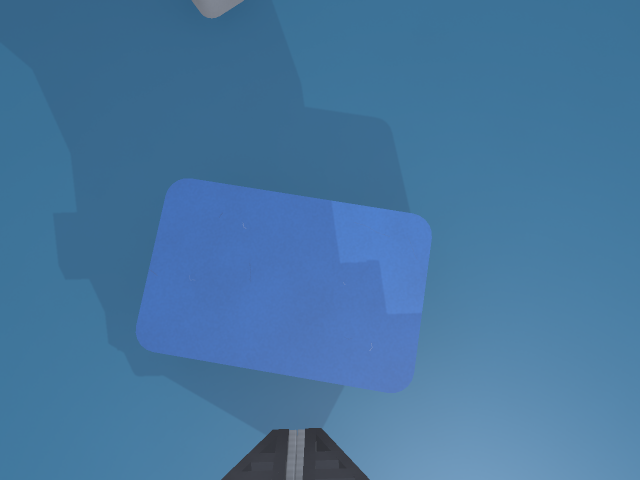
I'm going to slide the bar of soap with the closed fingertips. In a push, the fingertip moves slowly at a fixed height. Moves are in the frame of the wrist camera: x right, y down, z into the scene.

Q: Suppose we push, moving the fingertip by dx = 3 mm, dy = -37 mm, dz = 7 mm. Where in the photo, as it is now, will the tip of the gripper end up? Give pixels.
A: (310, 314)

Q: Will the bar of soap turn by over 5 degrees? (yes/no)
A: yes

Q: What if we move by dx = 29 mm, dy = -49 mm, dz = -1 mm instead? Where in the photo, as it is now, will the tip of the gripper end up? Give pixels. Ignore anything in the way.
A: (396, 276)

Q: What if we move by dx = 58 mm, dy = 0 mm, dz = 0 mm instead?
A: (496, 445)
